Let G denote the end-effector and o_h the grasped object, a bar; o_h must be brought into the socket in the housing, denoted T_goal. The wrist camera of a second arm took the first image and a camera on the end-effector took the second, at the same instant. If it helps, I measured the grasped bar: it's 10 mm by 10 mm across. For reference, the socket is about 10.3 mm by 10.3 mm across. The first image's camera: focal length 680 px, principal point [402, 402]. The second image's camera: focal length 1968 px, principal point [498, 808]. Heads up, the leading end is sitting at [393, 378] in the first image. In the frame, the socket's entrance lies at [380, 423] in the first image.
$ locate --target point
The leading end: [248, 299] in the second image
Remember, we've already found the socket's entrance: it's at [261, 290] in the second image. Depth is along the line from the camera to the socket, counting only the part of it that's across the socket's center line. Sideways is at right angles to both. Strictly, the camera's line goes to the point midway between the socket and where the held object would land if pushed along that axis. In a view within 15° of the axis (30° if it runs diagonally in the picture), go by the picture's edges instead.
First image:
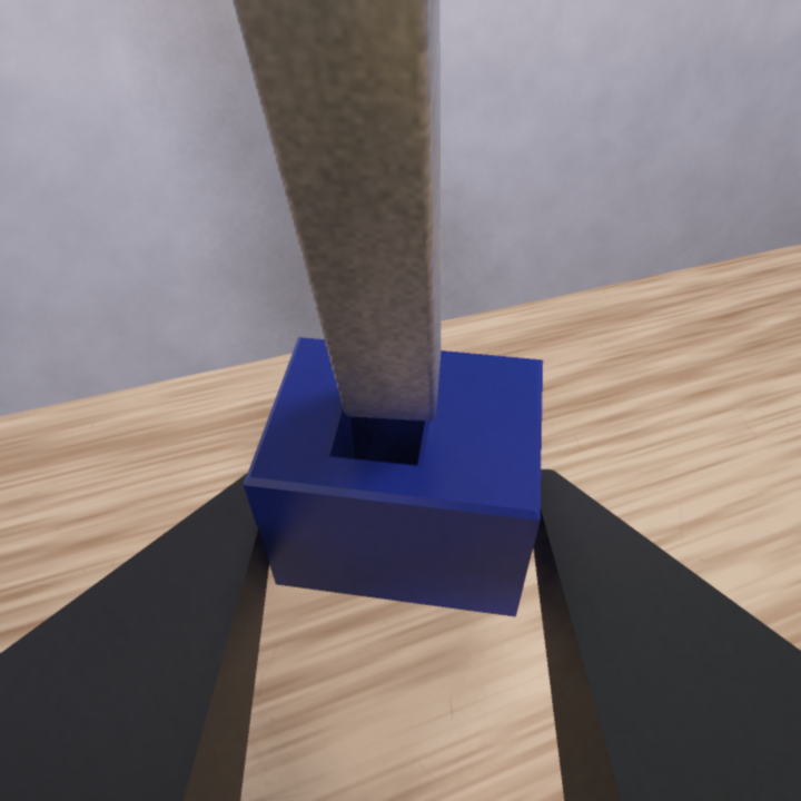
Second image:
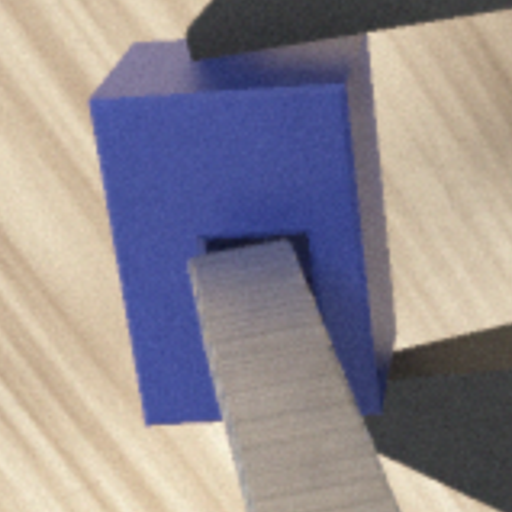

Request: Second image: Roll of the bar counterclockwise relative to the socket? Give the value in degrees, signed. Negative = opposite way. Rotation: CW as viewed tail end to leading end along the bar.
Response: 2.9
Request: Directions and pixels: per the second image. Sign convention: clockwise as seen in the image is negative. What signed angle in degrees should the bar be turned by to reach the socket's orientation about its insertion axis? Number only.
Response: -2.9
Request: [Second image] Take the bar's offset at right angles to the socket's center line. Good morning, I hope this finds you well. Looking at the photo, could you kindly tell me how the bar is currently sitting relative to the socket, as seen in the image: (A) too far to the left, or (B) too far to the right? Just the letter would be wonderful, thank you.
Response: A
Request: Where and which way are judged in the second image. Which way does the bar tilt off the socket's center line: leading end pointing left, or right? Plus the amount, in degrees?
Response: 12.0° left
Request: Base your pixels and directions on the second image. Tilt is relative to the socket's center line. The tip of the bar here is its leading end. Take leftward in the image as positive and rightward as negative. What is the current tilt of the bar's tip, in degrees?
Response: 12.0°
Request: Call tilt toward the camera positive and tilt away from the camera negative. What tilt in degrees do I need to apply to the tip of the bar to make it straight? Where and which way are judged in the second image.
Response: +6.4°
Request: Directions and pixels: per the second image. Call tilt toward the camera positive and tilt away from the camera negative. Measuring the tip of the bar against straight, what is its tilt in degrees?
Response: -6.4°
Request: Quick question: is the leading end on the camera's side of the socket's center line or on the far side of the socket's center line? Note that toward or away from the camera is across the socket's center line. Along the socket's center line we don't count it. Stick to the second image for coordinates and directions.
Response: camera's side
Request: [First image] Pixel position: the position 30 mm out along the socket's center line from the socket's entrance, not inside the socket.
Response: [366, 200]
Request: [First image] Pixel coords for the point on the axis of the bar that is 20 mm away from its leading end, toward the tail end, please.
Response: [378, 259]
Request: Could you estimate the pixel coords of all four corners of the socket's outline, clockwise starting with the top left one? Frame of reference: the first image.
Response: [347, 387], [428, 396], [417, 462], [328, 452]
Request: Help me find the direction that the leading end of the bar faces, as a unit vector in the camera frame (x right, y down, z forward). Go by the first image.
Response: [0.05, 0.48, 0.88]
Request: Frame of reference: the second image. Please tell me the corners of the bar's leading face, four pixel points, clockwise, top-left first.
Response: [185, 257], [290, 238], [308, 339], [206, 358]
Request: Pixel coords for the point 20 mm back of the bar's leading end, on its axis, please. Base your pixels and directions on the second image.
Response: [271, 371]
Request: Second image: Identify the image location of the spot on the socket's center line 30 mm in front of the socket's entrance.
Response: [217, 404]
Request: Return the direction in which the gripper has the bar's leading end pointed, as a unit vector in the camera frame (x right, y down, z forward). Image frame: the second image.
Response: [-0.21, -0.53, 0.82]
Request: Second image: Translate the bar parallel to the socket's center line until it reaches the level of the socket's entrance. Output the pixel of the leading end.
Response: [258, 272]
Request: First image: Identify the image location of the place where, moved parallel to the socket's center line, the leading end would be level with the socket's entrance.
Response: [395, 424]
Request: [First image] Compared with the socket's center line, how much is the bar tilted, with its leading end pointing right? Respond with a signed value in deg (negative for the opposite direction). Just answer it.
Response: 2.7
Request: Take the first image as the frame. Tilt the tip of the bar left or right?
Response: Left
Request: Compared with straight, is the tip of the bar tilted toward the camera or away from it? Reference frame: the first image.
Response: The tip is tilted 13.3° away from the camera.
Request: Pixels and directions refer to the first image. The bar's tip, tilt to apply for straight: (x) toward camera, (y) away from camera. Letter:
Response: x
